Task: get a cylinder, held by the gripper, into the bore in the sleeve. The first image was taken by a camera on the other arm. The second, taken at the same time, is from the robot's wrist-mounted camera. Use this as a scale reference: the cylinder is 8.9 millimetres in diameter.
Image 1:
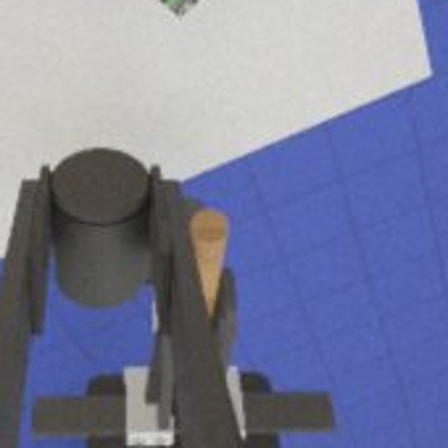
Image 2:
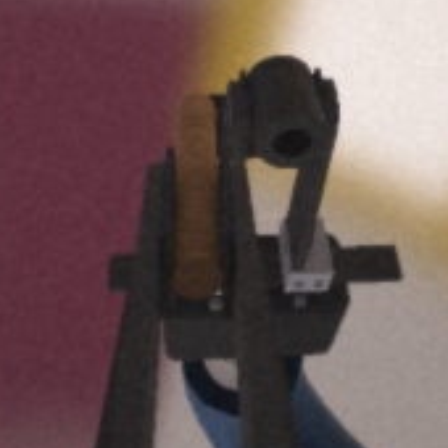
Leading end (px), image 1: (210, 225)
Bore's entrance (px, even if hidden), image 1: (100, 270)
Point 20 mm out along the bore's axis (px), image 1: (100, 326)
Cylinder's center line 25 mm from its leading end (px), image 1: (202, 272)
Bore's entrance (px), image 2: (292, 143)
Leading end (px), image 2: (196, 108)
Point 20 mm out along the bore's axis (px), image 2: (304, 198)
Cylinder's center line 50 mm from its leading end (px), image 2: (197, 227)
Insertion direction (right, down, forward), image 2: [-0.05, -0.58, 0.81]
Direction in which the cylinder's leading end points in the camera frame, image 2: [-0.01, -0.37, 0.93]
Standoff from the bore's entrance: 1 mm
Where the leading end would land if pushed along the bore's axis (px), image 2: (196, 105)
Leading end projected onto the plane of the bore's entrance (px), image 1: (210, 221)

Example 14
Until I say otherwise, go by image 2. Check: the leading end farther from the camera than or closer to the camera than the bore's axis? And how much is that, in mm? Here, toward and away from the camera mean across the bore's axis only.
Closer, 18 mm

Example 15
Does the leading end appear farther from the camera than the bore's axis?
No

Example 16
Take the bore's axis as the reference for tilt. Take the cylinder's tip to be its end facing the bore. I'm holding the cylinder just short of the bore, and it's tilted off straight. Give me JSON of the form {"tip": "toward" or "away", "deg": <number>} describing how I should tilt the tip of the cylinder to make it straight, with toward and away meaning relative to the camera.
{"tip": "toward", "deg": 14}

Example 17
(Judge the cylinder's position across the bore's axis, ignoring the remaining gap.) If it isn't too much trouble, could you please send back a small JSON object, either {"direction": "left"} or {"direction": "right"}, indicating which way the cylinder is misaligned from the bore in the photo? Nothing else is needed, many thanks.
{"direction": "left"}

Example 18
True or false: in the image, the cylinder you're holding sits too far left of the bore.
True

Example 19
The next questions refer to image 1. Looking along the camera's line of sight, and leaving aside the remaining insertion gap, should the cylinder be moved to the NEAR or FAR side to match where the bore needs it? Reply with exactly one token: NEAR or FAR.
NEAR

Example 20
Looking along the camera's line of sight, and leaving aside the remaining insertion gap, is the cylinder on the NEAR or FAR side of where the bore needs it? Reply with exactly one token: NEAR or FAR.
FAR

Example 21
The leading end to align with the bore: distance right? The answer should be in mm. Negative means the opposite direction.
-24

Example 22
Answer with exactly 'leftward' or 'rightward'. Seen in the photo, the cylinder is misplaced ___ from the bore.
rightward
